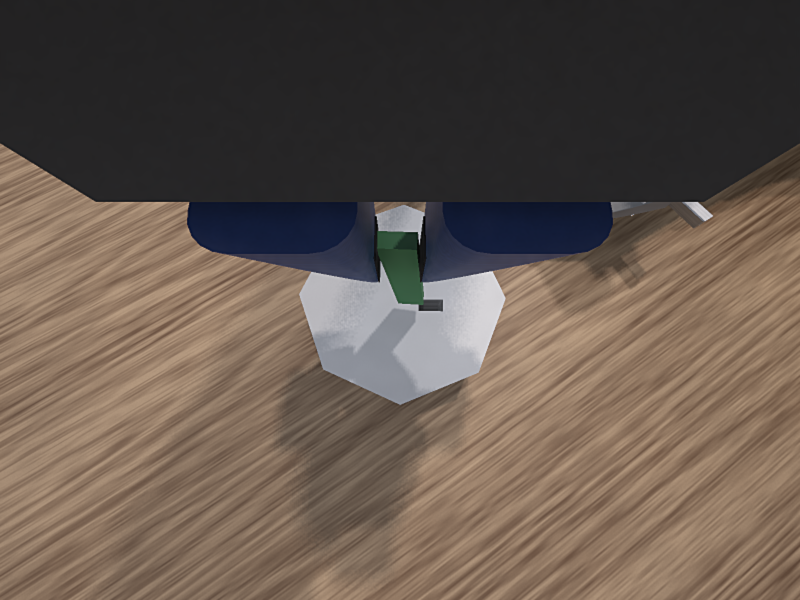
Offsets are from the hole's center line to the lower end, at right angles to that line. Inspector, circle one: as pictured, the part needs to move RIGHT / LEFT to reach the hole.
Right

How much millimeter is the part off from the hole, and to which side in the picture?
11.8 mm to the left

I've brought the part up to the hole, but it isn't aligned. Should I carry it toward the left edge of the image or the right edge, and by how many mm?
The right edge, 11.8 mm

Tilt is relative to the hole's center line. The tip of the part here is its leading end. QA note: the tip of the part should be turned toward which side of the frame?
Left

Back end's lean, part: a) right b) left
b

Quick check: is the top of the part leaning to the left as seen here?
Yes.

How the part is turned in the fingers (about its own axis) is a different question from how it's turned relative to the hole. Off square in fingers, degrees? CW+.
+5°
